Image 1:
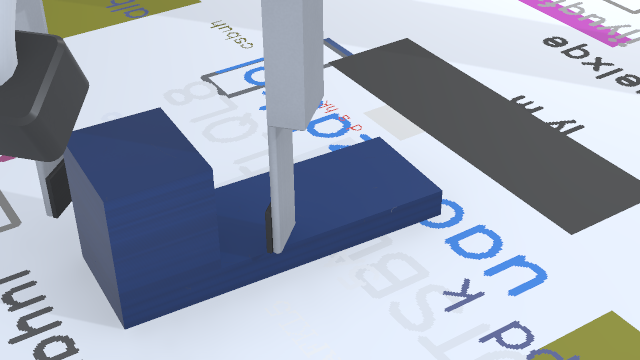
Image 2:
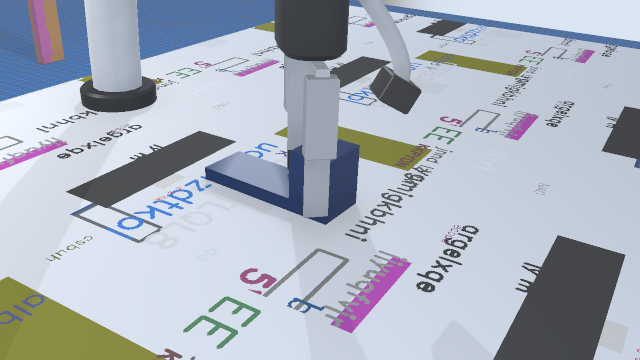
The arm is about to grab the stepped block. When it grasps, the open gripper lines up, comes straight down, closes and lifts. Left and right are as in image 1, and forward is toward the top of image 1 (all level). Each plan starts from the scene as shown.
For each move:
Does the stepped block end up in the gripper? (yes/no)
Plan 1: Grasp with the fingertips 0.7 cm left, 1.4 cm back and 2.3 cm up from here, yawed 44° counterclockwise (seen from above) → yes
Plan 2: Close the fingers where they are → no
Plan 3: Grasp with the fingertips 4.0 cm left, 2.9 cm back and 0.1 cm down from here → no
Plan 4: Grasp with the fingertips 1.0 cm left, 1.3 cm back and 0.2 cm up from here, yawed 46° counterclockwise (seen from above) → yes
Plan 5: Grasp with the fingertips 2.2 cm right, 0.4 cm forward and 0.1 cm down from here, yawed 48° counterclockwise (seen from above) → no
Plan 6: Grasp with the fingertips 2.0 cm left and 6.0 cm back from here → no
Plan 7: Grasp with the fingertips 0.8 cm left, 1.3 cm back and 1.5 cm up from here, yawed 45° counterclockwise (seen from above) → yes
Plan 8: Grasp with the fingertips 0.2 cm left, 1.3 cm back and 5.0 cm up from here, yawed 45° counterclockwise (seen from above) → no
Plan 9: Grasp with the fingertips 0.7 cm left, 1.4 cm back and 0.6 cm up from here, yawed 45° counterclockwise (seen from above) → yes
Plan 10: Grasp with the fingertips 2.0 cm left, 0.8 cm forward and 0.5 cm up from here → no
